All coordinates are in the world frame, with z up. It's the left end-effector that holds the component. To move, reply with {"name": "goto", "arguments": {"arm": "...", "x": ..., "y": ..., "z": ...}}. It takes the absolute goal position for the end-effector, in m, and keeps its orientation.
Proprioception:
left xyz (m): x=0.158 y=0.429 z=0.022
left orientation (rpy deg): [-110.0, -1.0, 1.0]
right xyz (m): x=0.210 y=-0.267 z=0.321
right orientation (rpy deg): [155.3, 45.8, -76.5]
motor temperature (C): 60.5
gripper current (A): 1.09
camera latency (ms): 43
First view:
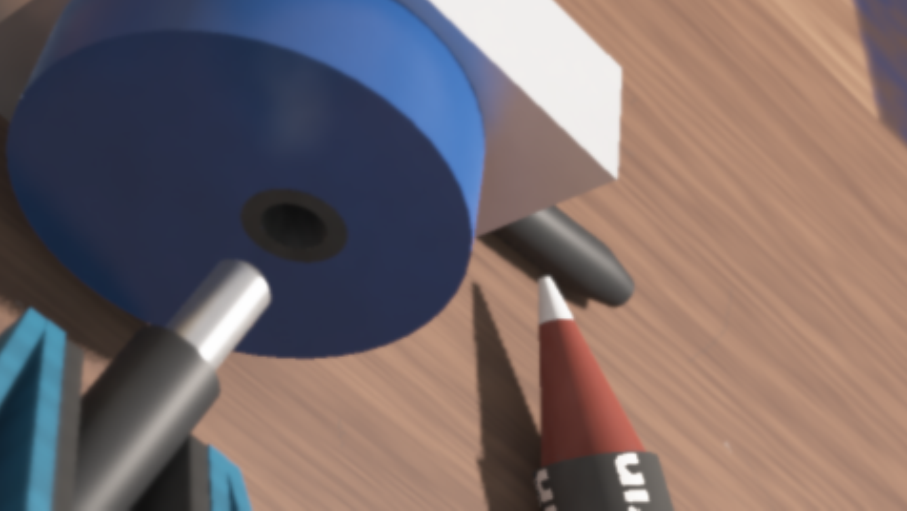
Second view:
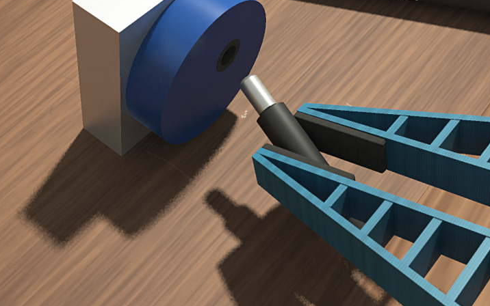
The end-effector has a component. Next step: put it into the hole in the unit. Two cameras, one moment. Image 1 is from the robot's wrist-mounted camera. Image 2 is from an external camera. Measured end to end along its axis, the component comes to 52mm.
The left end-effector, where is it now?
x=0.158 y=0.429 z=0.022
